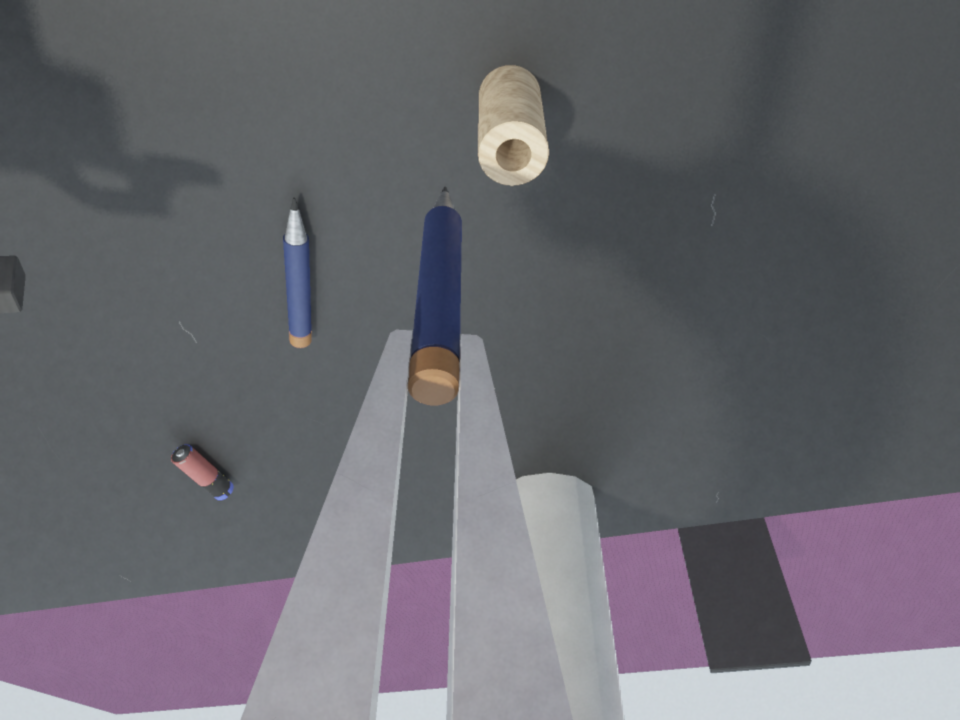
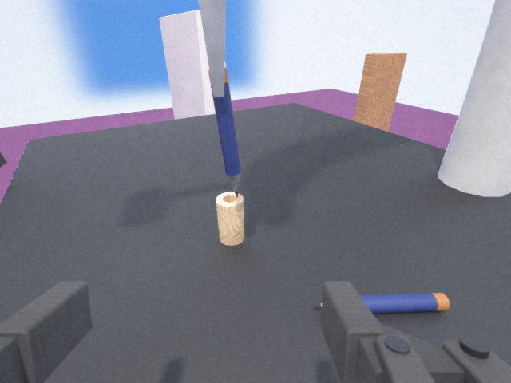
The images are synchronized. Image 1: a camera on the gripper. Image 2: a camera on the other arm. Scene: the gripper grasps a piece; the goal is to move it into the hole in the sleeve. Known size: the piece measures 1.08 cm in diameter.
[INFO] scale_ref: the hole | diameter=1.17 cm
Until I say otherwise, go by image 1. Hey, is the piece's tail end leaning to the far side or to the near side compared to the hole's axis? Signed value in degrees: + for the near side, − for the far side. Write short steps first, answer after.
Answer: If it were straight, the piece would be seen about 33° from end-on
It's seen about 28° from end-on
Its tail end leans 33 - 28 = 5° to the near side, so its leading end points to the far side
Answer: 5

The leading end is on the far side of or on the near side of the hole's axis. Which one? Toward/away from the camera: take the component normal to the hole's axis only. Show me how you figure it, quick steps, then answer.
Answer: Image 1: leading end at (445, 188), hole at (513, 155)
Image 2: leading end at (237, 197), hole at (229, 198)
Let g be the gap along the axis, d the offset away from image 1's camera, and s the offset to the right in image 1
s ≈ -21.6 mm
In image 1 it looks 7.9 mm out along the axis: 0.5 g + 0.86 d + 0.09 s = 7.9
In image 2 it looks 0.8 mm out along the axis: 0.85 g + 0.06 d + 0.52 s = 0.8
Solving: g = 13.9 mm, d = 3.4 mm
Answer: far side

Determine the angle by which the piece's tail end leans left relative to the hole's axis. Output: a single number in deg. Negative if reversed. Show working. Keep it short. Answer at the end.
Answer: Leading end at (445, 188)
50 mm back along its center line: (439, 283)
If it were straight, that would be at (437, 297)
The difference has a component of 2.7 px right
At about 3.93 px/mm, that's 2.7 / 3.93 = 0.7 mm
Its tail end leans asin(0.7 / 50) = 1° that way, so its leading end points left
Answer: -1
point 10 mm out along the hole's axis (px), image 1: (514, 172)
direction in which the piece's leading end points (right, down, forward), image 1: [-0.02, -0.69, 0.72]
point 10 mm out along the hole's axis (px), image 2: (229, 188)
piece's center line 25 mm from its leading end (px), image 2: (232, 166)
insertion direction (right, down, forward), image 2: [0.00, 0.86, 0.50]
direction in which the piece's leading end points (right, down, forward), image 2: [0.10, 0.86, 0.51]
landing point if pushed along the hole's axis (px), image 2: (237, 212)
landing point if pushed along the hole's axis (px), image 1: (446, 164)

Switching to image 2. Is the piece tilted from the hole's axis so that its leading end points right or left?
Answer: right

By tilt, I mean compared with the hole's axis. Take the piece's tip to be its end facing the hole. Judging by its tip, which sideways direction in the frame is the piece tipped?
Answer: Right
